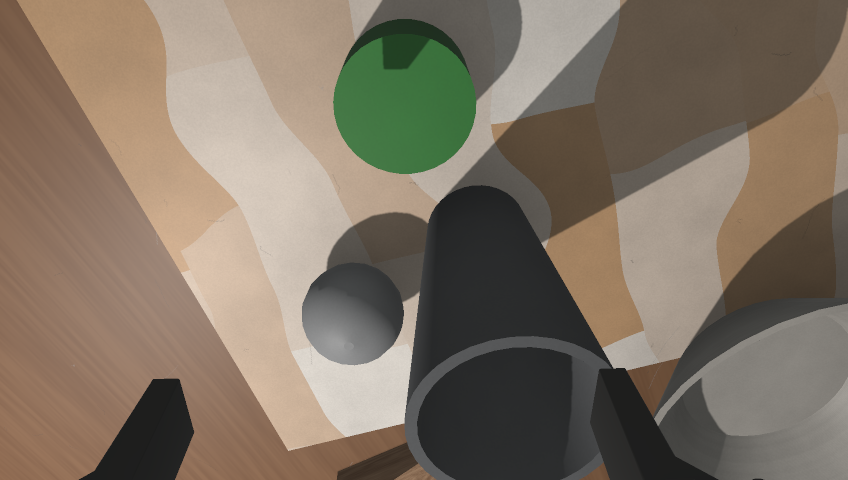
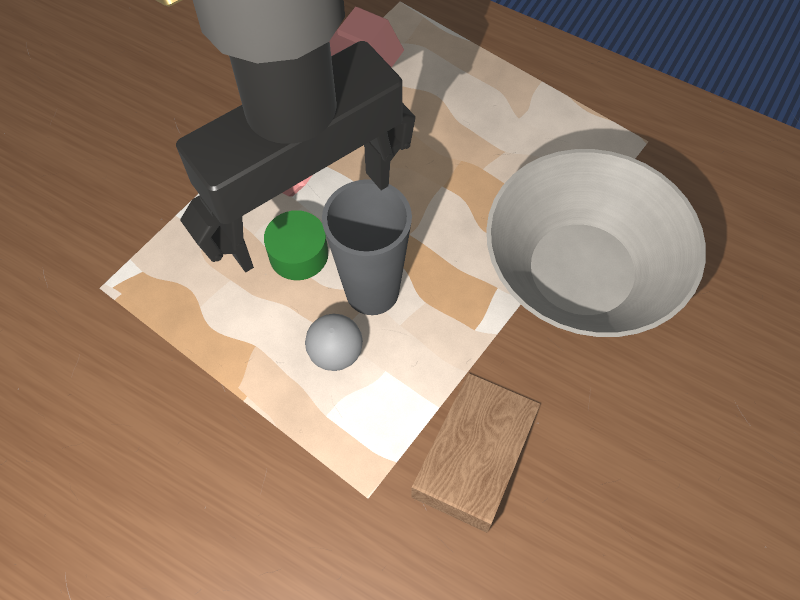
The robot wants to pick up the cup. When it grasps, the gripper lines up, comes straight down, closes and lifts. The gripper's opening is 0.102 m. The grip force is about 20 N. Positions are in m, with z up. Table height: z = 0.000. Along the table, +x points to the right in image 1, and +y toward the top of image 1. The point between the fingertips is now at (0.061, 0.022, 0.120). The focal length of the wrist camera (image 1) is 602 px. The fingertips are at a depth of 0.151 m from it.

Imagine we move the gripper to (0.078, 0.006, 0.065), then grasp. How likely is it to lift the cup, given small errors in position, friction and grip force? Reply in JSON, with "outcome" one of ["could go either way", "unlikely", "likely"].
{"outcome": "likely"}
